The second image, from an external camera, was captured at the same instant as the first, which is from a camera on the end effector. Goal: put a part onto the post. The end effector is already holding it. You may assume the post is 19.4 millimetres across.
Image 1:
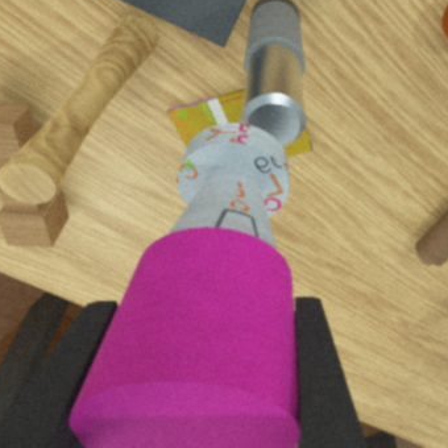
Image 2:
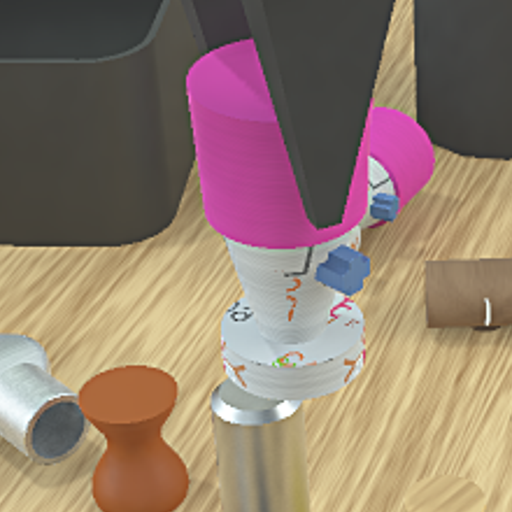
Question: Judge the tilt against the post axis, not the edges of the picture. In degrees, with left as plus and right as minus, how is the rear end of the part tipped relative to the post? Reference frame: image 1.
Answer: +2°
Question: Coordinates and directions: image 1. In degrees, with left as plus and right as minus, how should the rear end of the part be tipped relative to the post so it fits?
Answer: -2°
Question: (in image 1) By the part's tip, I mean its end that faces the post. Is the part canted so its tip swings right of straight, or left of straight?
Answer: Right
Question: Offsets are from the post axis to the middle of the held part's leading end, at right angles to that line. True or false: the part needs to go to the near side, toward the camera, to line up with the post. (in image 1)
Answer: True
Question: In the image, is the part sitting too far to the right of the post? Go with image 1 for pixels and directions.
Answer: No
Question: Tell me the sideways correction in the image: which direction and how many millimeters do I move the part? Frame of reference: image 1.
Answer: Right, 9.4 mm
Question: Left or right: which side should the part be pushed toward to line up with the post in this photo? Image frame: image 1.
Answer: right
